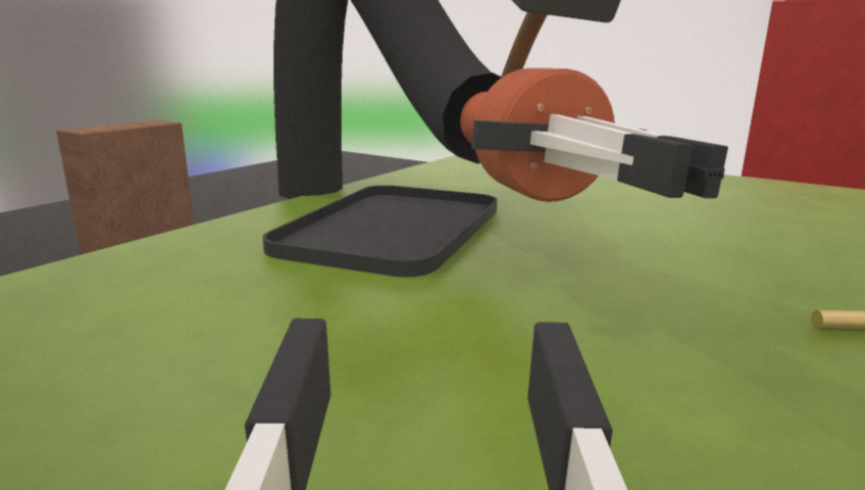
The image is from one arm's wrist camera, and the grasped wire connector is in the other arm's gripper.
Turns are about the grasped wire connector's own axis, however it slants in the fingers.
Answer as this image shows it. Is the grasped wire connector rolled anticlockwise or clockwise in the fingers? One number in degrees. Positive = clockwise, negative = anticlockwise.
-5
